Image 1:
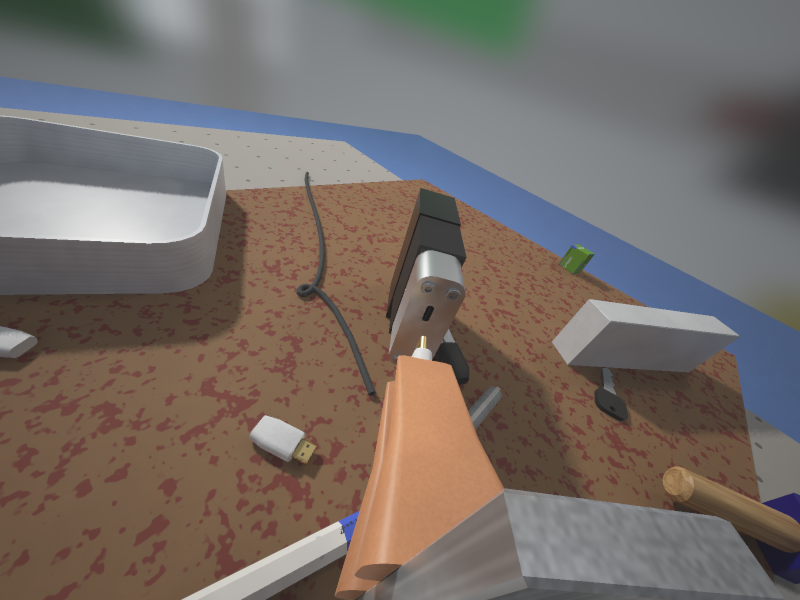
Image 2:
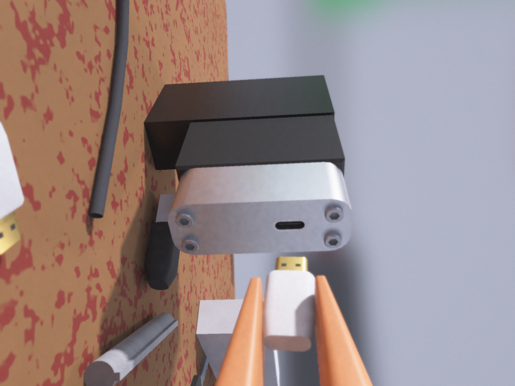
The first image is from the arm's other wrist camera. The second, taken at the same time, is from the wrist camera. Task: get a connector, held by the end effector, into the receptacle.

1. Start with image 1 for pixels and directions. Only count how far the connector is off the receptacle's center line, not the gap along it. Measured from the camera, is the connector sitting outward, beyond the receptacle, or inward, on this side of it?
Inward

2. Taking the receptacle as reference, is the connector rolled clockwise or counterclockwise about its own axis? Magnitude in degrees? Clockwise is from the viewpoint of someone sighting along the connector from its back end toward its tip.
0°

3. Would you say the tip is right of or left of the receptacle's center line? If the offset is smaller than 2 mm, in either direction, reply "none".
Left

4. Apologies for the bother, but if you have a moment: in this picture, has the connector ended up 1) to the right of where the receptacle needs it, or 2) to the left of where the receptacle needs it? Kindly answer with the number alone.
2
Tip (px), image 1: (421, 342)
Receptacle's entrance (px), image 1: (427, 313)
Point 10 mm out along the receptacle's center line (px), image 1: (428, 330)
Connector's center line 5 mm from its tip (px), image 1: (420, 353)
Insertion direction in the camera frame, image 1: [0.07, -0.61, 0.79]
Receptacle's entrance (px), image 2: (289, 225)
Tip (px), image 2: (291, 259)
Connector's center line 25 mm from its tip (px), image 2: (287, 339)
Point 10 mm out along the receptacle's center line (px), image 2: (291, 248)
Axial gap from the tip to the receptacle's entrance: 17.4 mm
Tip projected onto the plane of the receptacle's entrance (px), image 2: (289, 218)
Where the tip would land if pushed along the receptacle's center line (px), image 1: (421, 312)

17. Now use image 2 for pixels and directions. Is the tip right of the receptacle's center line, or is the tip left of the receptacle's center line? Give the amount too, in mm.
Left, 0.1 mm
